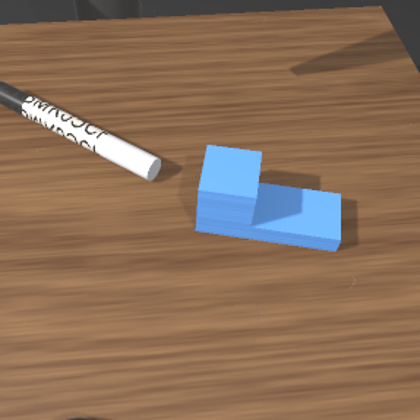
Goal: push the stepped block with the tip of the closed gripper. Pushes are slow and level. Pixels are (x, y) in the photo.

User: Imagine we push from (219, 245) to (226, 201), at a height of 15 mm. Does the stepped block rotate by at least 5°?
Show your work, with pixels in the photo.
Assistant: In the photo, it goes mostly up.
The center of mass is at (250, 200).
The push's line passes left of the center of mass.
Pushing up, left of the center of mass, turns it clockwise.
Answer: Yes.
